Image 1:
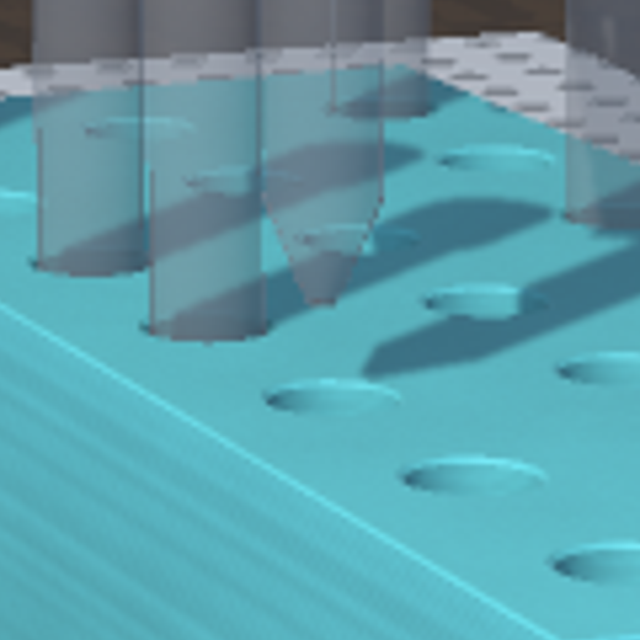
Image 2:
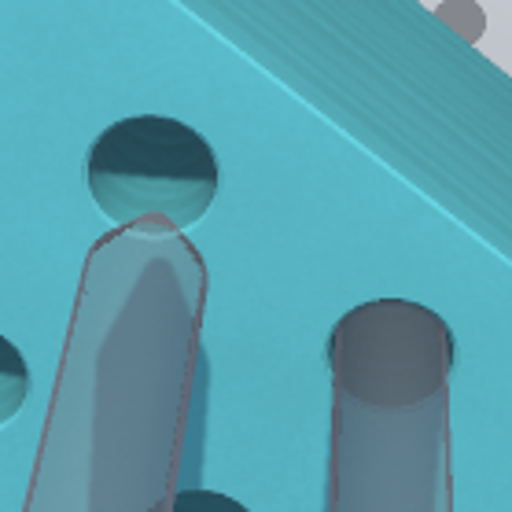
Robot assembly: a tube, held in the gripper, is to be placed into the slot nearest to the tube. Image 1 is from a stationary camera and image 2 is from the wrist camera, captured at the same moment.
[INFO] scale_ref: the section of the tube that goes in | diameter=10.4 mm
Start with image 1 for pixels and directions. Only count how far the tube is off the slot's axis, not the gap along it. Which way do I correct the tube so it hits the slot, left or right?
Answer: right
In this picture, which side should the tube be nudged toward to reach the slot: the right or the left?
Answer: It should be nudged toward the right.
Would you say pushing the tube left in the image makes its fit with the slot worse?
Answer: Yes
